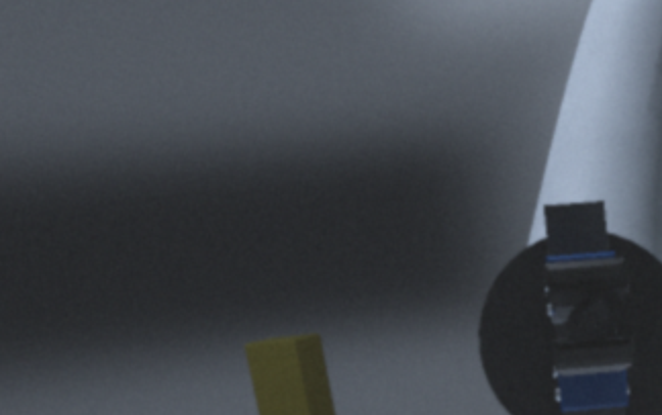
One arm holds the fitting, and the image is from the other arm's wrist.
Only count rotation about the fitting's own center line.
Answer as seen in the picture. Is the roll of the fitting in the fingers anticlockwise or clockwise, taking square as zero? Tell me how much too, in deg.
29° anticlockwise
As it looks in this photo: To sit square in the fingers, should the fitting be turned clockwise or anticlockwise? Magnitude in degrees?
29° clockwise
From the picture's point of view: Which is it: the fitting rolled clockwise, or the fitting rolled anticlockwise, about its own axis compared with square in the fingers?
Anticlockwise
